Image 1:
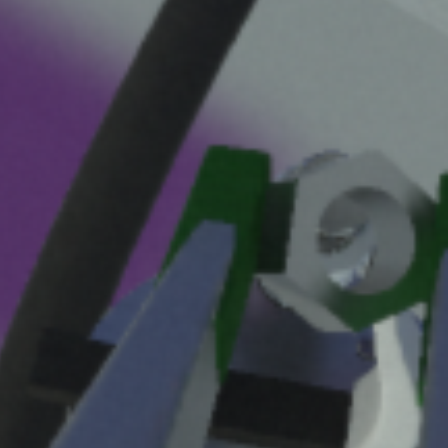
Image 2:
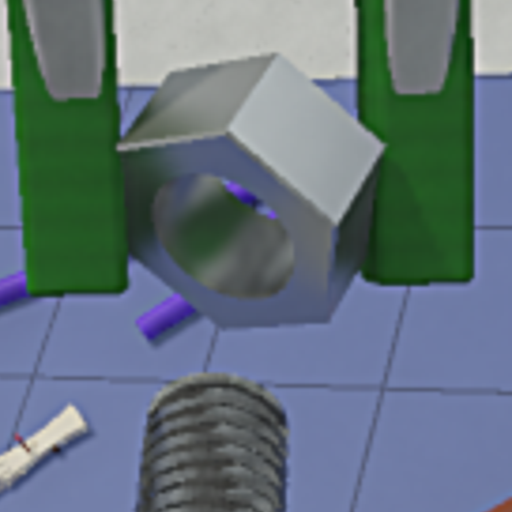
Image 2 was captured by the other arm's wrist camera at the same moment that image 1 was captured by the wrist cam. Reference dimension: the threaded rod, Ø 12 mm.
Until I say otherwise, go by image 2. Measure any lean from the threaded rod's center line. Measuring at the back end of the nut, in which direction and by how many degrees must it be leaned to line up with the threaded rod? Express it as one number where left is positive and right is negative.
+21°
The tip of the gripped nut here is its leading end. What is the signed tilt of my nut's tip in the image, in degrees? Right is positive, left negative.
-21°
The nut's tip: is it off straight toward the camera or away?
Away, by 3°.
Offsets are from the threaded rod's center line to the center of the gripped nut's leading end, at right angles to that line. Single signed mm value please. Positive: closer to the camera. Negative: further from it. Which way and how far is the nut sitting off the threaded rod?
8.6
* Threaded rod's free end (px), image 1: (333, 192)
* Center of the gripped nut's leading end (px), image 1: (329, 243)
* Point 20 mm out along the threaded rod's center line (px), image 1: (346, 163)
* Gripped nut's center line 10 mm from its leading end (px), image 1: (365, 240)
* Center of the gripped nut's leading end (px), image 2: (223, 238)
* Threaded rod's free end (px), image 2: (217, 419)
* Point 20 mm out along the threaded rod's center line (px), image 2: (230, 250)
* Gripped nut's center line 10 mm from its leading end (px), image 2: (272, 162)
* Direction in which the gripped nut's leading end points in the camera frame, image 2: [-0.39, 0.78, -0.50]
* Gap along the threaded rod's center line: 0.0118 m
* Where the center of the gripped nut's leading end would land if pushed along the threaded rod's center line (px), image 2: (214, 343)
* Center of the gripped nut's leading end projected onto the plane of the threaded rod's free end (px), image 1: (323, 254)
